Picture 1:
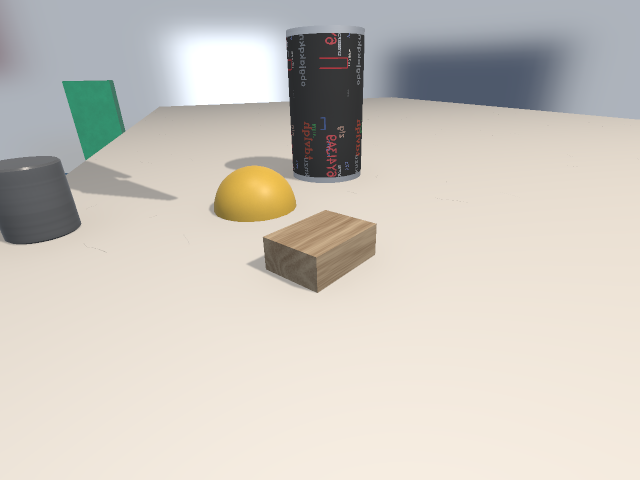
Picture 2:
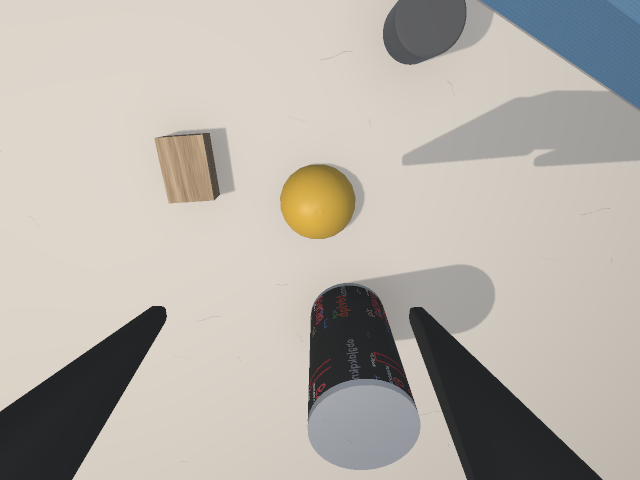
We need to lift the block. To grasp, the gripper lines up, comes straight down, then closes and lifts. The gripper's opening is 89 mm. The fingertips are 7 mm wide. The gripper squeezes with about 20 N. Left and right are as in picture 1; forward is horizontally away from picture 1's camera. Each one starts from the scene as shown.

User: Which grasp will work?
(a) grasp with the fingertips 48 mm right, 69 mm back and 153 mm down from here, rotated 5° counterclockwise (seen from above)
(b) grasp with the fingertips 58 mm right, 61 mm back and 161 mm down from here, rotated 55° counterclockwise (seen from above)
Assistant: (a)

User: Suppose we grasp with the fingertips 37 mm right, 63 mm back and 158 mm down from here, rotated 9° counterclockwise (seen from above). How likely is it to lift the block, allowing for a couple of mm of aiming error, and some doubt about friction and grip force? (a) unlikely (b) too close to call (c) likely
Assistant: c

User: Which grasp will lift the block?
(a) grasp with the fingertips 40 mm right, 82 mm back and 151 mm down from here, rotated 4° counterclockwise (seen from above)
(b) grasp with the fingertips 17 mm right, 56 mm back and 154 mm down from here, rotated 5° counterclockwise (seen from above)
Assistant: (a)

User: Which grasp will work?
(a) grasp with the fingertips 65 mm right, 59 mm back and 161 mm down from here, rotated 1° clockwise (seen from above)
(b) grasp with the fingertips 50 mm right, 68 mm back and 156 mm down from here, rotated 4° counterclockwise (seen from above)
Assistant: (b)

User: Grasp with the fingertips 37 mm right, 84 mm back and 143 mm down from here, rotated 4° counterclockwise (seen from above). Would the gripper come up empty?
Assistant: Yes.

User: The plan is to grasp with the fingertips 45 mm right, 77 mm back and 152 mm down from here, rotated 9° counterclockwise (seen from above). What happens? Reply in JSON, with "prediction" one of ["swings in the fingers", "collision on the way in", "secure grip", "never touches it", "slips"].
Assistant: {"prediction": "secure grip"}

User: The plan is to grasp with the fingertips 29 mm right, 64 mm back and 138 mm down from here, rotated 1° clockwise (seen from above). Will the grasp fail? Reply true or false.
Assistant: true

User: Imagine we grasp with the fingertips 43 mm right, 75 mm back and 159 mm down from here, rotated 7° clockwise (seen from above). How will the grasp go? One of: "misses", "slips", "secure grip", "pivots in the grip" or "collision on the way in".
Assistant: secure grip
